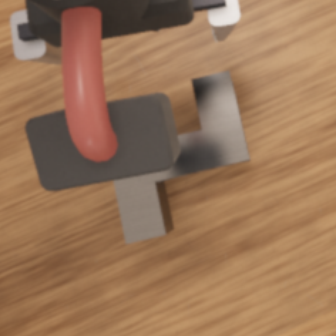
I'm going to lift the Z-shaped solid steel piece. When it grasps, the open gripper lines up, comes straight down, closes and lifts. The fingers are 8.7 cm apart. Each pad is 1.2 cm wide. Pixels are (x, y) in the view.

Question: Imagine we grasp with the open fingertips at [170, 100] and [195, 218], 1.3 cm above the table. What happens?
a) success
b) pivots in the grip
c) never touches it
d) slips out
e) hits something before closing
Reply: a
